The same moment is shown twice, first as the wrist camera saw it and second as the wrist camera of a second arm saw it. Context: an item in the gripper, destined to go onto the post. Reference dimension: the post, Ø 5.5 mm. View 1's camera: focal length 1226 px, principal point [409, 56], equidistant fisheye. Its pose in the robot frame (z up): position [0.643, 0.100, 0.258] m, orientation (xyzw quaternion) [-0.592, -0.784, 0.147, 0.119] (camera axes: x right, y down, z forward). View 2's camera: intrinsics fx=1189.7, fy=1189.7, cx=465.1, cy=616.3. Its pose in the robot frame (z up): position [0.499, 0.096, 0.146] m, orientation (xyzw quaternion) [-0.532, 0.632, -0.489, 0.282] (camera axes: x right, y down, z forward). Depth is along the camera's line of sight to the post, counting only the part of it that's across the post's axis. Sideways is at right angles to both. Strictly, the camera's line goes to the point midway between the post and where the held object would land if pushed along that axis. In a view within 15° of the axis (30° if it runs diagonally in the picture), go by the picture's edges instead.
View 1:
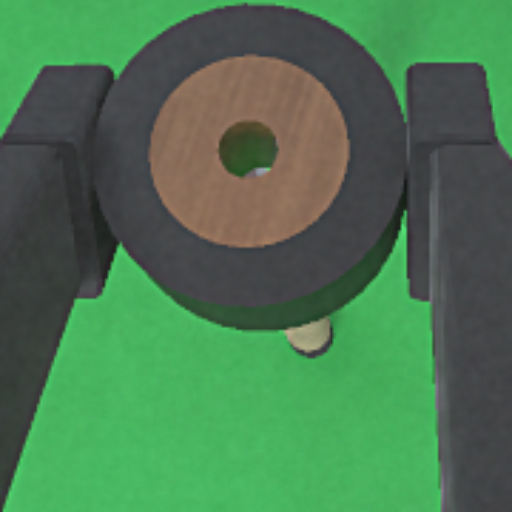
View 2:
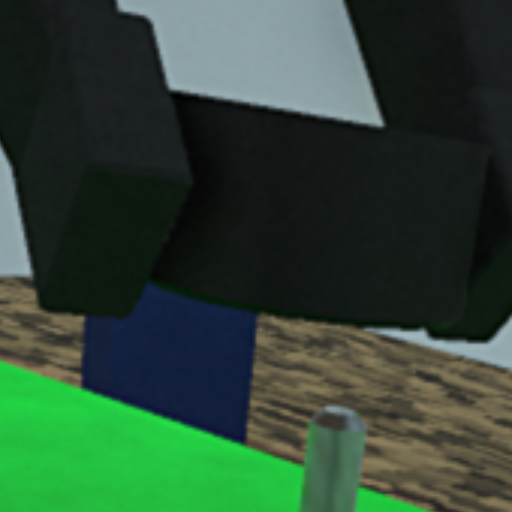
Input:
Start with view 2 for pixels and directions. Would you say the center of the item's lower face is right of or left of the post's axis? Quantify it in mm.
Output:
5 mm left
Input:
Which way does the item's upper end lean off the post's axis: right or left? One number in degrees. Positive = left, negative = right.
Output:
0
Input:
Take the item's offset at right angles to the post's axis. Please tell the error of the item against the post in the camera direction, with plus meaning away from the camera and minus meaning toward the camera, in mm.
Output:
+2 mm
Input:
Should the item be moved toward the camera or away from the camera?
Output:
toward the camera
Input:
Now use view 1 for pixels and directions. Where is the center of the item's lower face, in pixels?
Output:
[264, 193]
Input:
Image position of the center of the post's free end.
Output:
[245, 178]
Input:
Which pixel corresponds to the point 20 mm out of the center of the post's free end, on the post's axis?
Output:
[223, 124]
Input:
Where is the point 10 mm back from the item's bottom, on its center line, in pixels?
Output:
[254, 166]
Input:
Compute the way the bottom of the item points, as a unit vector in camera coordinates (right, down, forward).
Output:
[-0.01, 0.37, 0.93]
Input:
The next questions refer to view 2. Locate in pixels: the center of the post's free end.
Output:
[340, 410]
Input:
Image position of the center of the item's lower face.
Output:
[300, 296]
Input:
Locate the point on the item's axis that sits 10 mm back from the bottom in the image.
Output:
[313, 184]
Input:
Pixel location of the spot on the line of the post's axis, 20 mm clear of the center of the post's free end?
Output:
[368, 191]
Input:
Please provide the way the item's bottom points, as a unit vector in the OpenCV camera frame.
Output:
[-0.16, 0.92, 0.36]
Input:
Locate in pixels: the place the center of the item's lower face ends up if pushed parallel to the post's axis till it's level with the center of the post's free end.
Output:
[289, 397]
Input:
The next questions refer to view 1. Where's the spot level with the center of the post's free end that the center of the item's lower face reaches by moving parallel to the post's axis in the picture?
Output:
[272, 215]
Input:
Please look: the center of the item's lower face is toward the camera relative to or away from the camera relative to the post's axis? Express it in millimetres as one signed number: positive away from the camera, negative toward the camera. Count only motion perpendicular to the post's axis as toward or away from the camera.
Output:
-5
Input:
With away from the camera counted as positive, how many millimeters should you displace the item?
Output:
5 mm
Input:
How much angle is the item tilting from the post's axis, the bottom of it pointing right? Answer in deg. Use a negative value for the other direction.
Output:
0
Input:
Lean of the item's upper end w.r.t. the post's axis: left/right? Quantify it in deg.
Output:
0 degrees
